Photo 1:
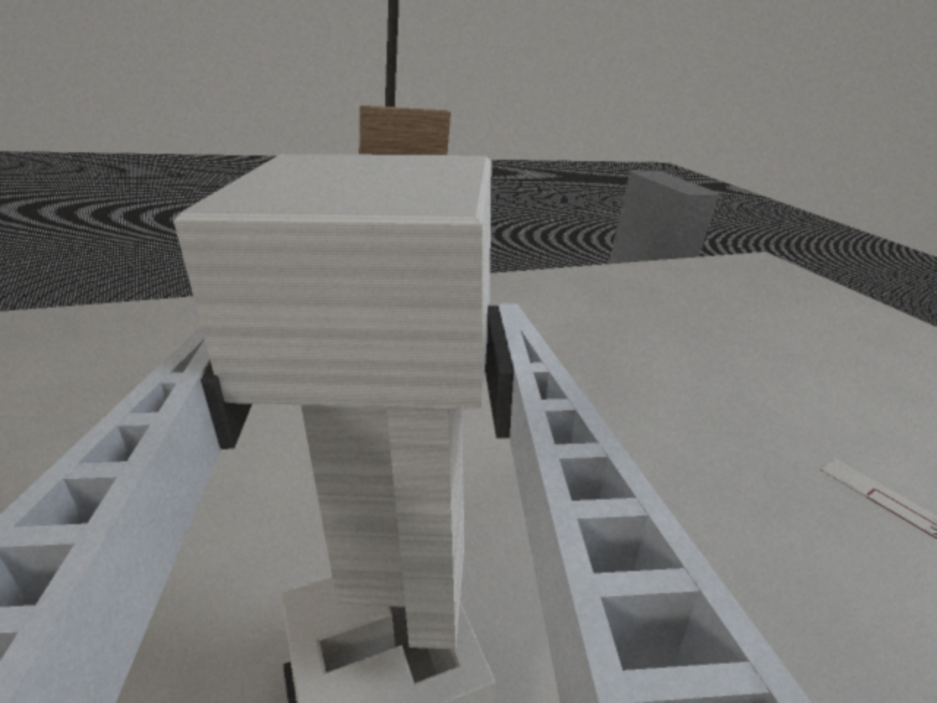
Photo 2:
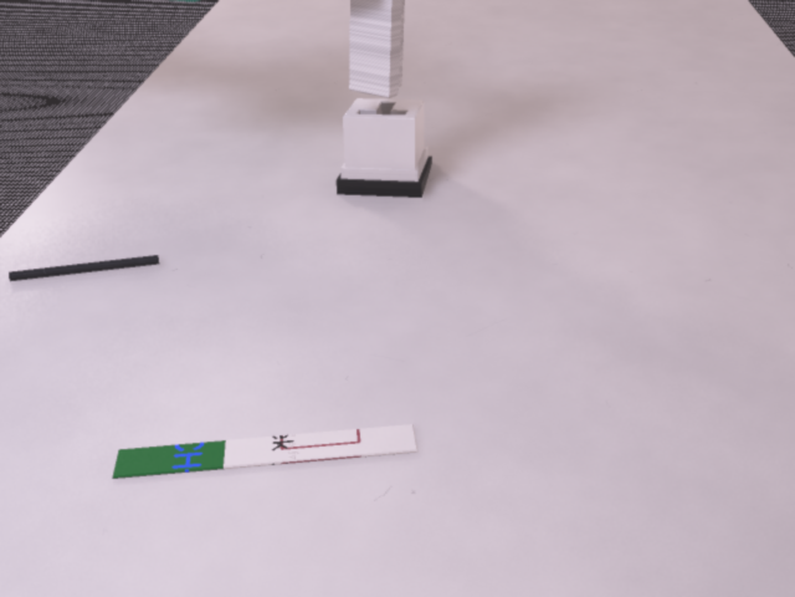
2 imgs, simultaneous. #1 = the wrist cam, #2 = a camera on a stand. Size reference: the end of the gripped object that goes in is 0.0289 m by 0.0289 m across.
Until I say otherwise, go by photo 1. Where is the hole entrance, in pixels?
[381, 633]

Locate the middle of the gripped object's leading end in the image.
[401, 595]

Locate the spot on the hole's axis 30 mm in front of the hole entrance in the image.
[371, 553]

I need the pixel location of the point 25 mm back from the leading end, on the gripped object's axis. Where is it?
[393, 519]

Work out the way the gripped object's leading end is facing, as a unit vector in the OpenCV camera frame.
[0.00, 0.86, 0.50]

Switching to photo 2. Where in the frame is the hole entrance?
[384, 108]

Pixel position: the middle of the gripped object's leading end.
[382, 90]

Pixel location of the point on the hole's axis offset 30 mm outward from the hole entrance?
[383, 58]

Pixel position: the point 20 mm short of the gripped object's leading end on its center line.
[383, 57]

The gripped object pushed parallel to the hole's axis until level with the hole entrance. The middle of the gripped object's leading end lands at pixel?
[383, 110]

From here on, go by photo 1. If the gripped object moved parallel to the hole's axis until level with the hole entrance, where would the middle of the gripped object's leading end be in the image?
[403, 625]

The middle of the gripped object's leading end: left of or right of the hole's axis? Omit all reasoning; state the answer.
right

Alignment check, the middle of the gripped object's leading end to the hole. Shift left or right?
left

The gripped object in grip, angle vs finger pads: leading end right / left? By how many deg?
1° right

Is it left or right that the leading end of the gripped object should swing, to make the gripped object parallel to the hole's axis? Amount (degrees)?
1° left

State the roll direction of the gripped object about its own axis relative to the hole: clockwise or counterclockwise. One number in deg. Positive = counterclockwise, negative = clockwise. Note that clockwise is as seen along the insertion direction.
-25

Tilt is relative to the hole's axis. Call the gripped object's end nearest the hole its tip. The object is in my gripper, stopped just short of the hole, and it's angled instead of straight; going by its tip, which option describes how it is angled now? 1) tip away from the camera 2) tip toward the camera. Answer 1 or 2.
2

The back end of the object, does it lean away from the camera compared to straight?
Yes
